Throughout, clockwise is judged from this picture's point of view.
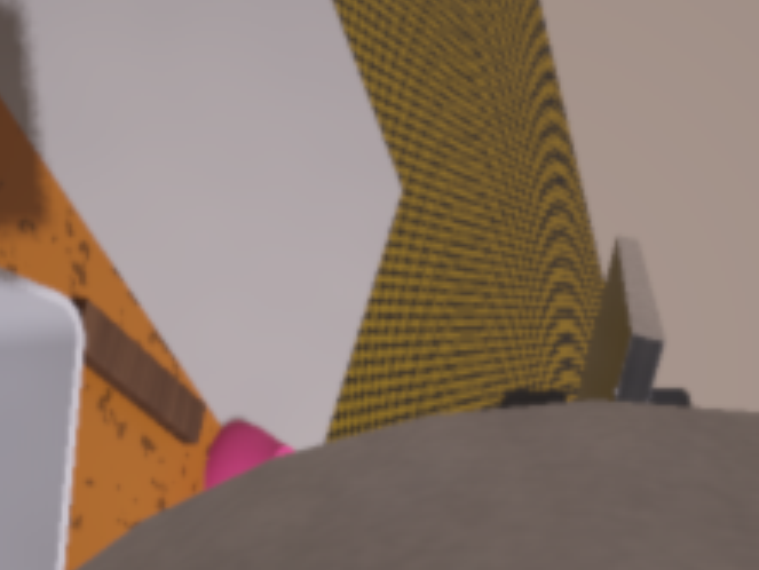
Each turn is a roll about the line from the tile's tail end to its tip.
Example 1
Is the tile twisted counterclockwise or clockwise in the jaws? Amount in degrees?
clockwise, 14°
